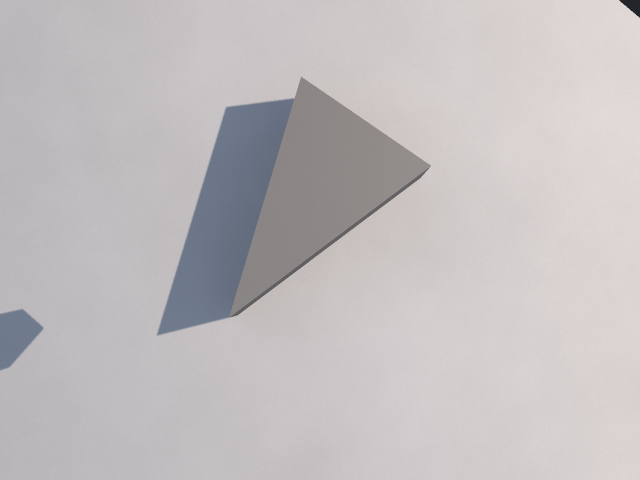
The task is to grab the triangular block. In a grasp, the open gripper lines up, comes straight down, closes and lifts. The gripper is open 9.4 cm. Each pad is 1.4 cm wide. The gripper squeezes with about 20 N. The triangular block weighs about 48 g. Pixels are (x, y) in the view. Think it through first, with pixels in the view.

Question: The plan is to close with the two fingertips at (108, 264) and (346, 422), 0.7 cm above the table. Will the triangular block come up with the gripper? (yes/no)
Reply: Way in: clear.
Between the pads: nothing. They close 0.2 cm to the side of it.
Answer: no
